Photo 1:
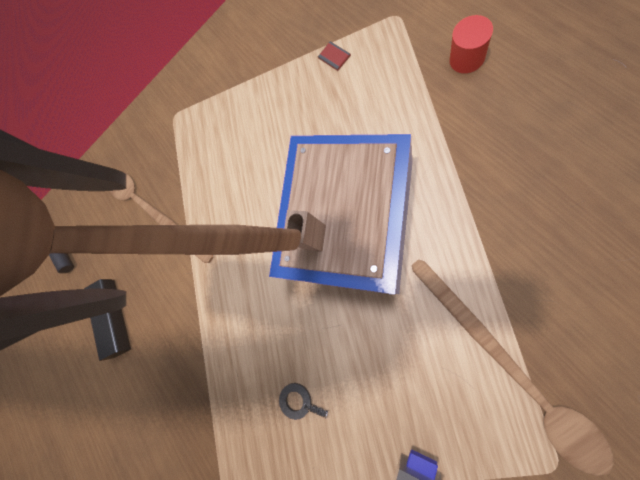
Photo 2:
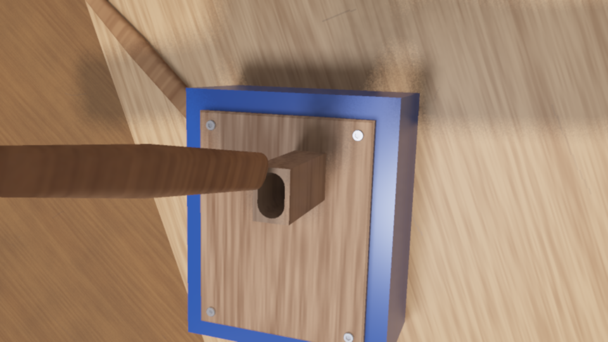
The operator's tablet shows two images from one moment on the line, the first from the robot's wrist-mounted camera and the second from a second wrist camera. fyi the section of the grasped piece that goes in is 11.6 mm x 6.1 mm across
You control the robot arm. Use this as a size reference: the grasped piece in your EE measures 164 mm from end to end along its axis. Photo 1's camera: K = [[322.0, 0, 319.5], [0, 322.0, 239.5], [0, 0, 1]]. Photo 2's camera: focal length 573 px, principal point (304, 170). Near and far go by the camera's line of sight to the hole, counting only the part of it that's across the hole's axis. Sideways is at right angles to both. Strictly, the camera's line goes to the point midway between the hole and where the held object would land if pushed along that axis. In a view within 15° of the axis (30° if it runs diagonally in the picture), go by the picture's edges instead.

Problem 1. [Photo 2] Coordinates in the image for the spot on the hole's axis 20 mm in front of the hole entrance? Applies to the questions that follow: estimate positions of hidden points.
(243, 210)
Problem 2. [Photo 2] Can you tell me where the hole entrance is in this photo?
(271, 195)
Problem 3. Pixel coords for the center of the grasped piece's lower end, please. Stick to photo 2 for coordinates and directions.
(261, 171)
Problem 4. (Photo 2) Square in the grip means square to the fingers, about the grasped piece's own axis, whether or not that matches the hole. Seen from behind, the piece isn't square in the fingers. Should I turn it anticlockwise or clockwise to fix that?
anticlockwise
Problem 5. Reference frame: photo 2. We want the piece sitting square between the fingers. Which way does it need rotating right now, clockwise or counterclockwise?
It needs rotating counterclockwise, by 16°.
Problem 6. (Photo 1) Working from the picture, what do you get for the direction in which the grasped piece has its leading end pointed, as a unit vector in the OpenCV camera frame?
[0.31, 0.00, 0.95]
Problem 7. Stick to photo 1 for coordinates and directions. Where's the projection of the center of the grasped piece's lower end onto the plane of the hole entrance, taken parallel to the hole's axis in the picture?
(297, 240)
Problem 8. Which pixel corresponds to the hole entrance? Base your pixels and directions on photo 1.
(294, 226)
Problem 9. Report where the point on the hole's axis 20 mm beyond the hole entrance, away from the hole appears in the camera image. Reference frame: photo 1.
(280, 218)
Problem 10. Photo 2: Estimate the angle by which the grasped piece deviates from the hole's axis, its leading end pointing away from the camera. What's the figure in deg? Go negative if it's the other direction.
5
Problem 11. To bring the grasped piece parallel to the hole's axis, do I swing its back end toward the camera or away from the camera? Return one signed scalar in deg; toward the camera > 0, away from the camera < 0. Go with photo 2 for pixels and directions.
-5
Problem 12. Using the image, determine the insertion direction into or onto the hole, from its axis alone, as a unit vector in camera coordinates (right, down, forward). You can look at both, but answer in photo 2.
[0.33, -0.16, 0.93]
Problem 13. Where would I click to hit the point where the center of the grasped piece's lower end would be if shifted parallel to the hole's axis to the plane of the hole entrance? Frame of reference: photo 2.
(262, 170)
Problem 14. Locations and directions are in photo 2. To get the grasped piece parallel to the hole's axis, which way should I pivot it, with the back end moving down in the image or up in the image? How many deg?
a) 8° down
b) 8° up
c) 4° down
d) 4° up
a
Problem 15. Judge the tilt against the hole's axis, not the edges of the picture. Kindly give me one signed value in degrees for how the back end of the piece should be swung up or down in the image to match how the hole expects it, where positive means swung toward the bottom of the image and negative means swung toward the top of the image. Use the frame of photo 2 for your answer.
+8°
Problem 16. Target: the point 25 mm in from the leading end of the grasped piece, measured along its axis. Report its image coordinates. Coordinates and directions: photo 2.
(225, 171)
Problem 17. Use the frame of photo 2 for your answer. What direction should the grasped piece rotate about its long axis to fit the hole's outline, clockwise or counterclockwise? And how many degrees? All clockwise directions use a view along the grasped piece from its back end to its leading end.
Counterclockwise, 11°
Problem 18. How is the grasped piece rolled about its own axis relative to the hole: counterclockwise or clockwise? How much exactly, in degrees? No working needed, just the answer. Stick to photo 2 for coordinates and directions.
Clockwise, 11°
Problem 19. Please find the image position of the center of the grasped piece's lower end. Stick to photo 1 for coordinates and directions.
(297, 239)
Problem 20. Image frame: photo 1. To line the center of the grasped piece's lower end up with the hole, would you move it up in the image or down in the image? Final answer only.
Up
